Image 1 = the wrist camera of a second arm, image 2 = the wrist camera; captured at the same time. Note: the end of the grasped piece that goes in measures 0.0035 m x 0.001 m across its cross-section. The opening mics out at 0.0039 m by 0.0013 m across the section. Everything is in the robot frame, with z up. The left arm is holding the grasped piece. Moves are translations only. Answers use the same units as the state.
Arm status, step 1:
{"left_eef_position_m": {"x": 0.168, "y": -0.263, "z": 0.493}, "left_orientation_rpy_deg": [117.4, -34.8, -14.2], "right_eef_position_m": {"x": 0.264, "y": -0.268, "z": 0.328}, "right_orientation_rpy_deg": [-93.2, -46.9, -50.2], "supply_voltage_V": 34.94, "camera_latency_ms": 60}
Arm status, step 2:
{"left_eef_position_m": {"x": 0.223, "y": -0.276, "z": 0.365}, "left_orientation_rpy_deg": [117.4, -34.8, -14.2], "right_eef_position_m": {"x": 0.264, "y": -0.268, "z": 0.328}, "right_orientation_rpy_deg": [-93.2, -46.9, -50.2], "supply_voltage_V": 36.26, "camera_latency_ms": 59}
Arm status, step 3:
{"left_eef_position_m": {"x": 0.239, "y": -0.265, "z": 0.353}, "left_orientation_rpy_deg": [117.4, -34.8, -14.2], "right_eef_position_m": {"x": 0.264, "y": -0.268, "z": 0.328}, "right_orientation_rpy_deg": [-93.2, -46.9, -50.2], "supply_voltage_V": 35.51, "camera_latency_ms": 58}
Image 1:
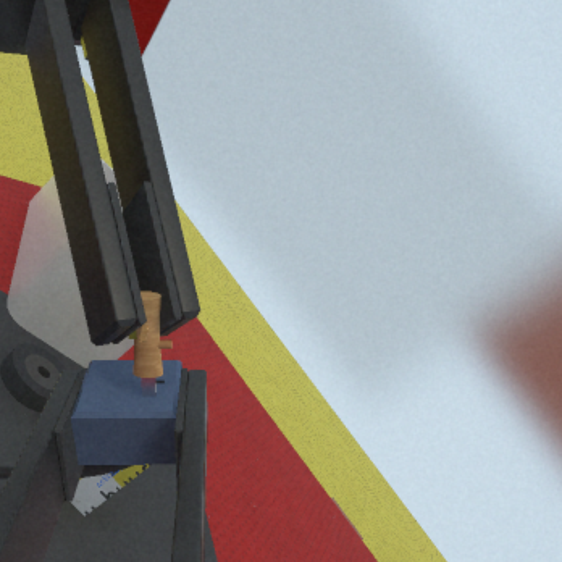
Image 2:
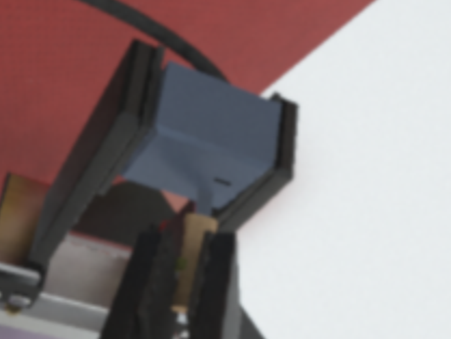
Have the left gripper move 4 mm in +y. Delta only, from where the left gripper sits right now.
{"x": 0.000, "y": 0.004, "z": 0.000}
